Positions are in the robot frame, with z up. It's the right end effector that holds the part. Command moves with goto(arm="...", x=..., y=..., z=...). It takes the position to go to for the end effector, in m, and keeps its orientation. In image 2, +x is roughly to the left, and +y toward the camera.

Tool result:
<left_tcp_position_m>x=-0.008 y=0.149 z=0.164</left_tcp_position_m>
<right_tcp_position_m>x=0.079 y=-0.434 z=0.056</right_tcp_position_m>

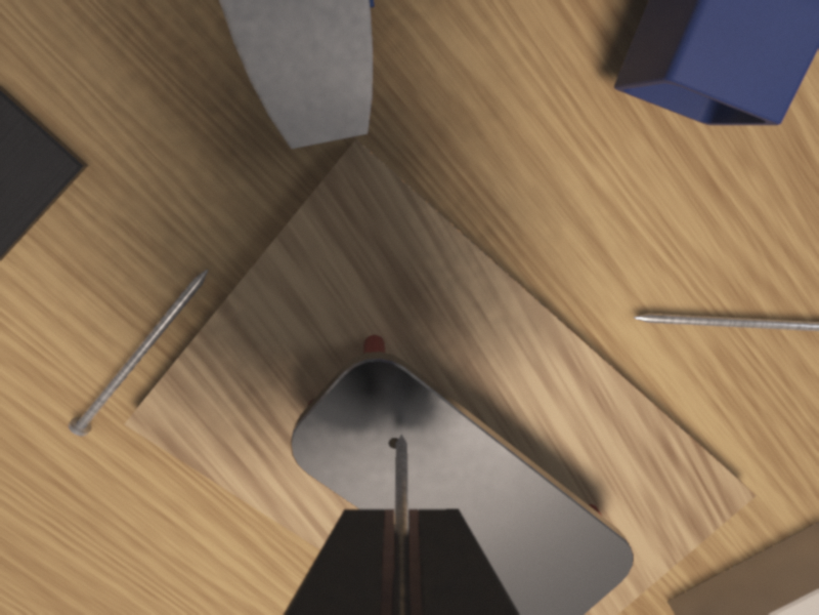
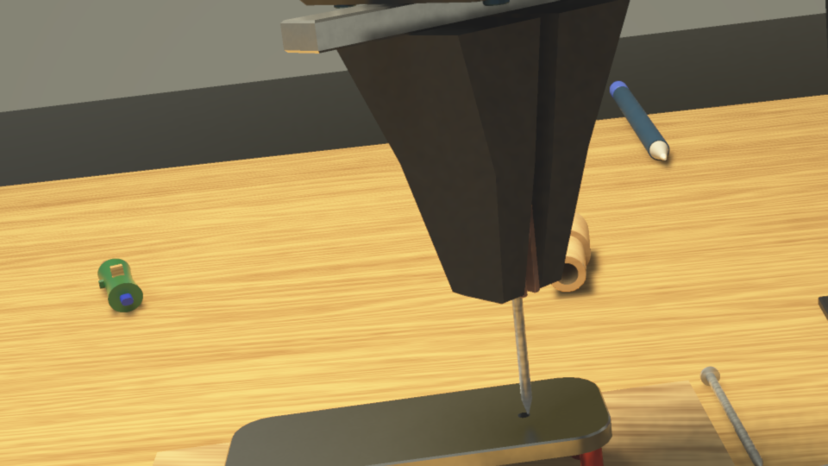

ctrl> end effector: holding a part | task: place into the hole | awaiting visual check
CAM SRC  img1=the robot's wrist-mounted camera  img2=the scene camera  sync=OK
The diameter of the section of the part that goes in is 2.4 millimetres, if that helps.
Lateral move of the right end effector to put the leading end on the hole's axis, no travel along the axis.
goto(arm="right", x=0.080, y=-0.437, z=0.056)

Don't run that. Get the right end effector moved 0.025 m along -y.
goto(arm="right", x=0.079, y=-0.459, z=0.056)
